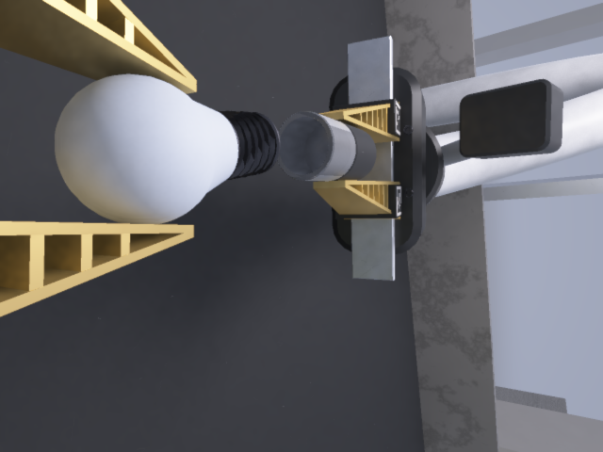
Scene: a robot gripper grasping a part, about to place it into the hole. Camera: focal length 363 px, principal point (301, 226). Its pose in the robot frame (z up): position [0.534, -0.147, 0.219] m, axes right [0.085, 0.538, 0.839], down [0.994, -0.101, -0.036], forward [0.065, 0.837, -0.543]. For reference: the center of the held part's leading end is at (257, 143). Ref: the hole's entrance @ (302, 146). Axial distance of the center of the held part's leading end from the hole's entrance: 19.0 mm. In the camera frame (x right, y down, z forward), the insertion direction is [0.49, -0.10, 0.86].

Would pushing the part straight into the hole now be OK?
No. Tilt the part's tail end 9 deg toward the top of the picture and 2 deg nearer to the camera, pivoting on its leading end. Move the part 1.5 mm toward the top of the picture and 3.4 mm nearer to the camera. Then push it straight in.
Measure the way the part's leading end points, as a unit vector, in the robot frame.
[-0.14, 0.99, 0.03]
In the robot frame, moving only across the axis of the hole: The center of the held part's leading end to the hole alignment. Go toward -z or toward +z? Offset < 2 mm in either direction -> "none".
+z
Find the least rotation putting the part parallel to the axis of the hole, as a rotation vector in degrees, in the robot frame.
[-5, 0, -8]
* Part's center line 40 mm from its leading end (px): (120, 154)
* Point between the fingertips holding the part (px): (173, 160)
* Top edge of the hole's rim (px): (307, 116)
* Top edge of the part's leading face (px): (258, 114)
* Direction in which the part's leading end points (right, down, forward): [0.55, -0.24, 0.80]
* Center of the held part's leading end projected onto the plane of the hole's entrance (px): (292, 149)
